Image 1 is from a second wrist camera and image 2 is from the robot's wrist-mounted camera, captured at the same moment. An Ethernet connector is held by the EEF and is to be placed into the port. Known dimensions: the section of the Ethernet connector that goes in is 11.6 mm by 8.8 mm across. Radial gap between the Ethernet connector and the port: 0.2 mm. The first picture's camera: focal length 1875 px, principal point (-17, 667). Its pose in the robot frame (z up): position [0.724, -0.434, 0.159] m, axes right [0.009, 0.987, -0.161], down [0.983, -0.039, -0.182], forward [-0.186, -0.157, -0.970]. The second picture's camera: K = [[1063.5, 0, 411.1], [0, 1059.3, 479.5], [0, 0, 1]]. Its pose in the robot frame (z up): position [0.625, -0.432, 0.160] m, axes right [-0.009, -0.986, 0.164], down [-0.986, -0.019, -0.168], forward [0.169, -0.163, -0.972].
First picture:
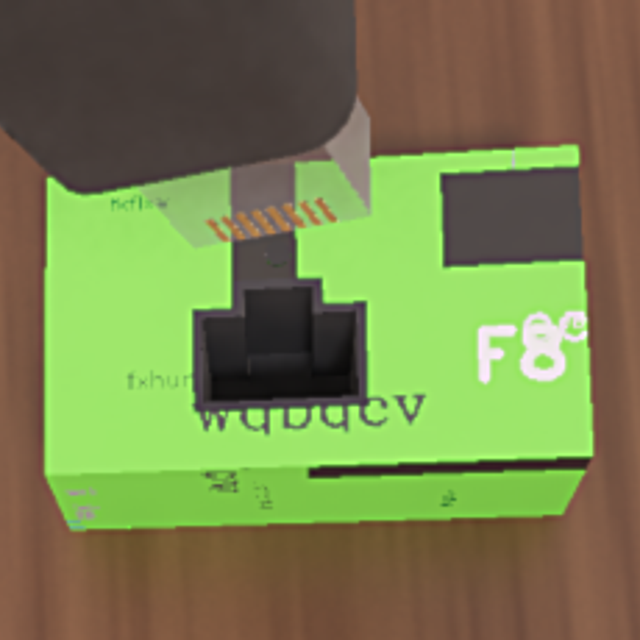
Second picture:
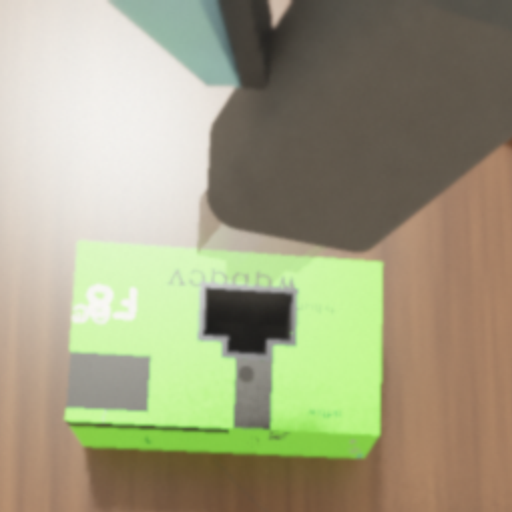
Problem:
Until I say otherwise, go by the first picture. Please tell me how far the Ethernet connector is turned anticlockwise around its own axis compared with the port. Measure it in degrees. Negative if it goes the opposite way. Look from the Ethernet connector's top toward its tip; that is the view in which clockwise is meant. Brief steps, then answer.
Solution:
Across its tip, its midline runs from (195, 202) to (371, 168)
Matched to the port, that would run from (195, 202) to (371, 168)
So it's rolled about 0°
Final answer: 0

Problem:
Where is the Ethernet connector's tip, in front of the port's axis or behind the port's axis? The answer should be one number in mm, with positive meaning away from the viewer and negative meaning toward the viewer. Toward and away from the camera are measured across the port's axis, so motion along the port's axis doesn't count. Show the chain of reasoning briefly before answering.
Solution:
The first picture: tip at (281, 185), port at (279, 357)
The second picture: tip at (248, 236), port at (248, 314)
Let g be the gap along the axis, d the offset away from the first picture's camera, and s the offset to the right in the first picture
s ≈ 0.4 mm
In the first picture it looks 10.7 mm out along the axis: 0.34 g + 0.94 d = 10.7
In the second picture it looks 8.5 mm out along the axis: 0.32 g - 0.95 d - 0.01 s = 8.5
Solving: g = 29.1 mm, d = 0.9 mm
Final answer: 0.9

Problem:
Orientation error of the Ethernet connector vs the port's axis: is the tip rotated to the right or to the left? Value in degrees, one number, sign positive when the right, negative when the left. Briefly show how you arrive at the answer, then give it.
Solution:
Tip at (281, 185)
20 mm back along its center line: (167, 36)
If it were straight, that would be at (278, 22)
The difference has a component of 111.9 px to the left
At about 18.89 px/mm, that's 111.9 / 18.89 = 5.9 mm
Its top leans asin(5.9 / 20) = 17° that way, so its tip points to the right
Final answer: 17

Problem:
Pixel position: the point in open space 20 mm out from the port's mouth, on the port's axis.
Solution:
(277, 256)

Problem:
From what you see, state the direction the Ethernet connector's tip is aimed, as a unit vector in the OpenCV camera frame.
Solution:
[0.45, 0.18, 0.88]

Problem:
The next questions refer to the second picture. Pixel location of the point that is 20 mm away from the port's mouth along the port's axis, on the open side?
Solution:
(250, 261)

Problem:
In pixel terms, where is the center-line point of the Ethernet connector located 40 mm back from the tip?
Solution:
(409, 61)

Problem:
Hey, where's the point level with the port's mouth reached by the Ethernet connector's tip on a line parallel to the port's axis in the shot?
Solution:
(245, 319)

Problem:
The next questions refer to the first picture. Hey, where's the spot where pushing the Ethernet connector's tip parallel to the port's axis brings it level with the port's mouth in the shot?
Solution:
(284, 346)
